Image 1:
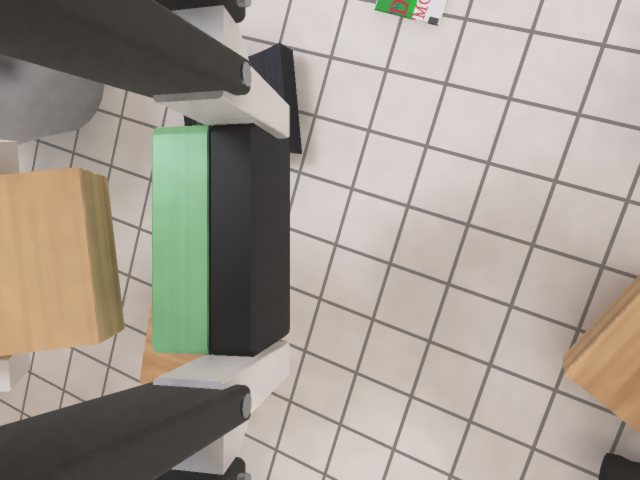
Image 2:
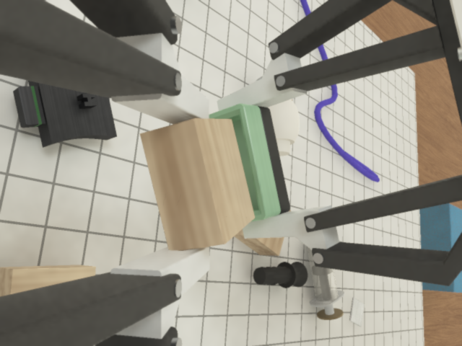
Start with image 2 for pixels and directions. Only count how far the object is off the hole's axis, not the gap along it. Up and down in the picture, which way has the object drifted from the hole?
Down
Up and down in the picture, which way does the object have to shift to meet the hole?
Up
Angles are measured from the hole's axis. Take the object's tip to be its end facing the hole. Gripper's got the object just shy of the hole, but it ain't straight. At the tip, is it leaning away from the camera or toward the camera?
Away
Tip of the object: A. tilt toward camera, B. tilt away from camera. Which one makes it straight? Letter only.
A
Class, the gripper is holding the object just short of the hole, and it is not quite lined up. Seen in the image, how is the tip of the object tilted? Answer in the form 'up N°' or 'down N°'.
up 5°
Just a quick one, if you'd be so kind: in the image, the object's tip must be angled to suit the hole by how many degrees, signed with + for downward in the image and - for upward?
+5°
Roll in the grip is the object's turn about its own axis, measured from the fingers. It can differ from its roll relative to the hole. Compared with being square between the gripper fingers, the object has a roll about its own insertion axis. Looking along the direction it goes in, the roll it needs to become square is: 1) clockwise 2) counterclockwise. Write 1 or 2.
1
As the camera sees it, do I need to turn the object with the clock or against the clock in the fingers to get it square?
with
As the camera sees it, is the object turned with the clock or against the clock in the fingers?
against
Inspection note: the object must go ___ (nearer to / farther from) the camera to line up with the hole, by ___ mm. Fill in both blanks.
Farther from, 9 mm
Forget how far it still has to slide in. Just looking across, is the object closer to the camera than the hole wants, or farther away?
closer
